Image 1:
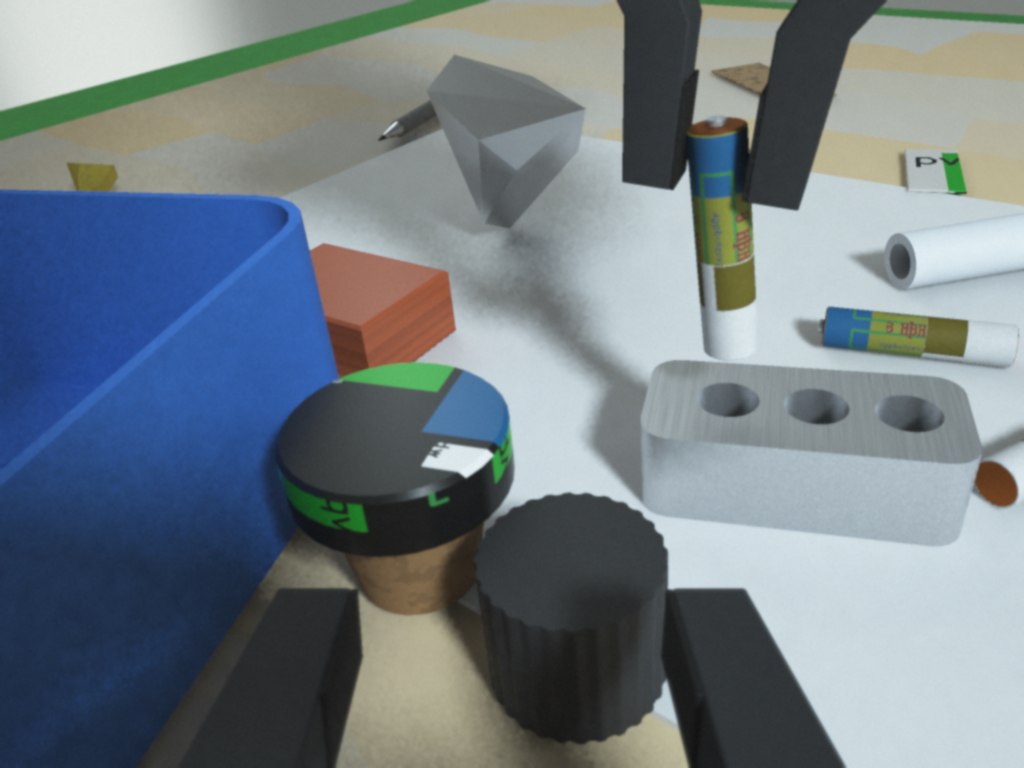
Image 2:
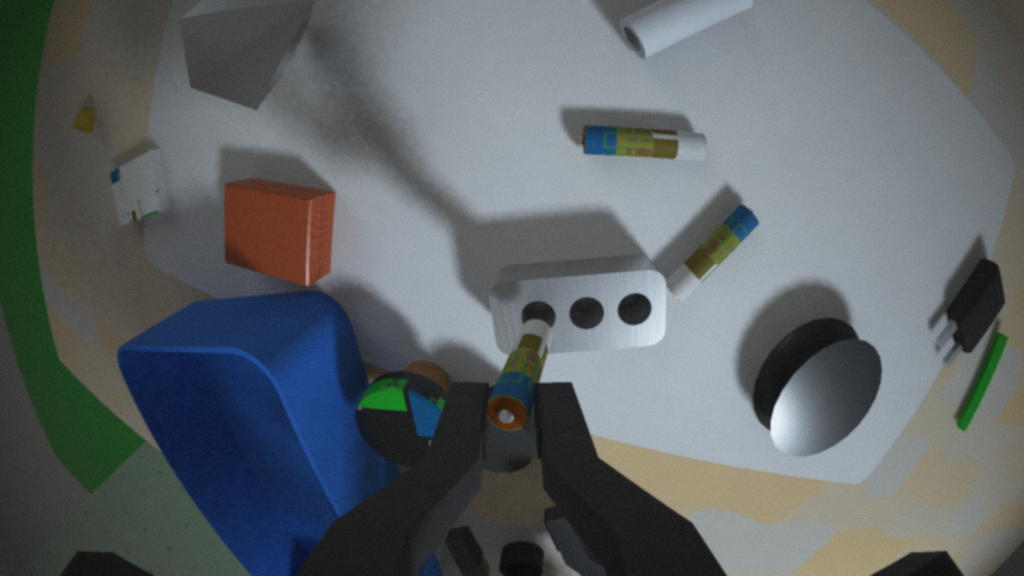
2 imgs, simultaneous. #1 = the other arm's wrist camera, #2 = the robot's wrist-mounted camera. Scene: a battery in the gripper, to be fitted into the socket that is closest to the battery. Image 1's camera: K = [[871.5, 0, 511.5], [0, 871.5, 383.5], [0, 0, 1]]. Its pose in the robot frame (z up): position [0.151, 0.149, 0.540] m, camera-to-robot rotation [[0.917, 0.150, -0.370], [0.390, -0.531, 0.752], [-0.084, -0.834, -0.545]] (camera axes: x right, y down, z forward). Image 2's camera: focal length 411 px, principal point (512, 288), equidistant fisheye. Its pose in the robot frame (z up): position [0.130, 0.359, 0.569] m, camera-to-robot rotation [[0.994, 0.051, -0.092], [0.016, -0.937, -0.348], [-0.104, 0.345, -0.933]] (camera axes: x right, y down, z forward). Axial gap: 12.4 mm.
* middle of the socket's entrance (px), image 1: (727, 399)
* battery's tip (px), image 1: (730, 348)
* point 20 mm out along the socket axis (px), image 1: (733, 313)
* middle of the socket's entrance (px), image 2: (538, 317)
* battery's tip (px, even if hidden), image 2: (536, 333)
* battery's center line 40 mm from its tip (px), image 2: (510, 404)
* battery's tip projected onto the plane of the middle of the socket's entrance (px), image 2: (538, 317)
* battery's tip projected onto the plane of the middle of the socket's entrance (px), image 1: (727, 400)
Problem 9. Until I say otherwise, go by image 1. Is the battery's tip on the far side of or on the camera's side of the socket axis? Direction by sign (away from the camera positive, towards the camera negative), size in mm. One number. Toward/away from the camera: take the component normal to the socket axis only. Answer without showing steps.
-0.2
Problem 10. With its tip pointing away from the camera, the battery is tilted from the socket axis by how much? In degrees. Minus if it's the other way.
-1.2
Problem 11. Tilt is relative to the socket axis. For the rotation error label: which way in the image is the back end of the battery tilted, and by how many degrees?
Left, 6.2°
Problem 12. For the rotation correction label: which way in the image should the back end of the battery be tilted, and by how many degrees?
Right, 6.2°
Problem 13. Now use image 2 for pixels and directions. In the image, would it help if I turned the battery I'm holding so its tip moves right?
No
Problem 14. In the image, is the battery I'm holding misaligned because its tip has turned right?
Yes
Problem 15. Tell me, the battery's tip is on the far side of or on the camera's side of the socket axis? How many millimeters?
far side, 0.3 mm
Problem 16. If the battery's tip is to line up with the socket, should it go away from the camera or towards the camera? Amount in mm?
towards, 0.3 mm
